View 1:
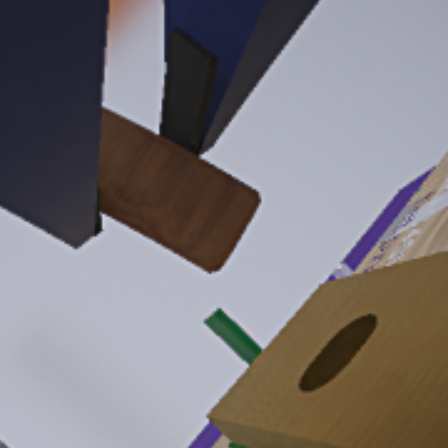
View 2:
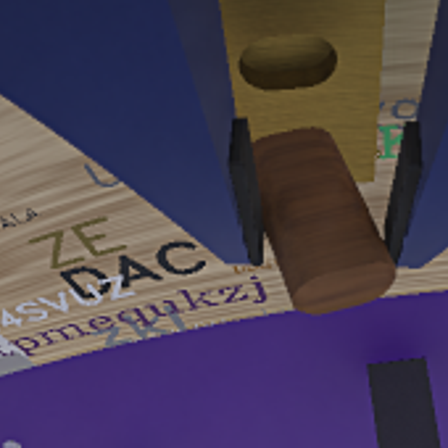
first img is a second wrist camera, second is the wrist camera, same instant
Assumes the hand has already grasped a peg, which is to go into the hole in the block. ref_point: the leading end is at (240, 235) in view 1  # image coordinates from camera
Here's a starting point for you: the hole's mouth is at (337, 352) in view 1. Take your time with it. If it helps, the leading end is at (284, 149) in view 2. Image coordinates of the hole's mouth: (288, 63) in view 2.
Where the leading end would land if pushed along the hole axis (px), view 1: (339, 342)
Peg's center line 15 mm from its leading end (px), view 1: (165, 192)

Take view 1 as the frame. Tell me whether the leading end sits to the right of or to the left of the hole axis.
Right
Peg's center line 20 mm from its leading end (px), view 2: (320, 228)
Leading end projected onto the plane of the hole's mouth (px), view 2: (275, 73)
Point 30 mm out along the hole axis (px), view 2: (301, 147)

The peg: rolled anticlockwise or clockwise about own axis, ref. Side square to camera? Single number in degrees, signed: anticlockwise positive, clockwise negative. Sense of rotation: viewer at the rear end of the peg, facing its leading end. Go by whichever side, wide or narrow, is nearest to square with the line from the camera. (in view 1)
21
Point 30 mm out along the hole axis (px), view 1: (222, 229)
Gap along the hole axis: 26.8 mm

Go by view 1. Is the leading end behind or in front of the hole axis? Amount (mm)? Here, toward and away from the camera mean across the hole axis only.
3.5 mm behind
